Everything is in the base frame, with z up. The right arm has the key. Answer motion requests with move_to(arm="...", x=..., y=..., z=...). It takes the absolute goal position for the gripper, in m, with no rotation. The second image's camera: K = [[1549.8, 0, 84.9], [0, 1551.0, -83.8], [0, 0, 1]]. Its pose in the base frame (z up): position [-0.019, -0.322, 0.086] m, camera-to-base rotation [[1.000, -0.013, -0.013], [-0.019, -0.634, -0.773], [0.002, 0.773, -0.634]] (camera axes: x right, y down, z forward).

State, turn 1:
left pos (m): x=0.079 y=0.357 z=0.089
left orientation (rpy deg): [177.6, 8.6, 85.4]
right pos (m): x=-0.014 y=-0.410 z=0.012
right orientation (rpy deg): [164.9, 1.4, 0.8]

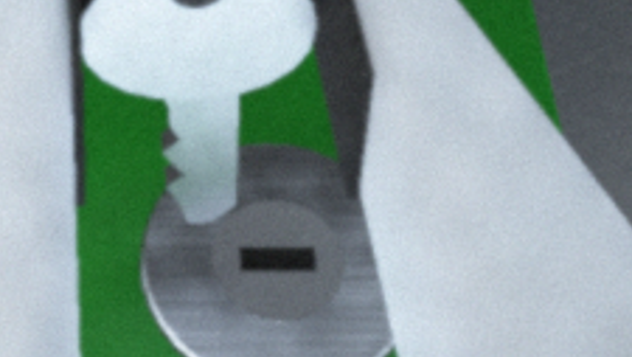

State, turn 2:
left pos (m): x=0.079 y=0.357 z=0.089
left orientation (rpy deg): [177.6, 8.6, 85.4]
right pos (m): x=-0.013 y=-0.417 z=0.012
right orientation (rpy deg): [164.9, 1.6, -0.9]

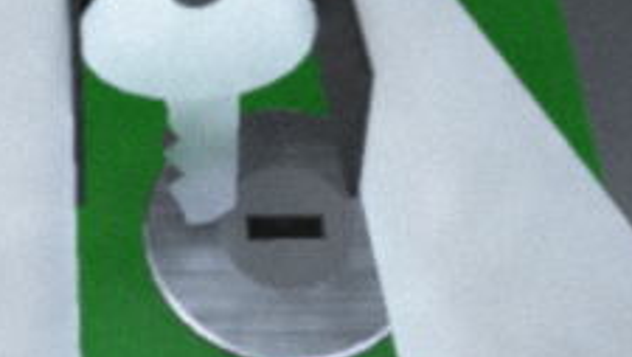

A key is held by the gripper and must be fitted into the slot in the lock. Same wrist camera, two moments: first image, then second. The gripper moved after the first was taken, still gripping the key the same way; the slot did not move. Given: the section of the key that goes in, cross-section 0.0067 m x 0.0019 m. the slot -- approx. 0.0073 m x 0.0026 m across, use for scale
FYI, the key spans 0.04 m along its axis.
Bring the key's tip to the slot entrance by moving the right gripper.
move_to(arm="right", x=-0.005, y=-0.419, z=0.013)
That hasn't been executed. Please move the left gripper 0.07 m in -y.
move_to(arm="left", x=0.079, y=0.287, z=0.089)
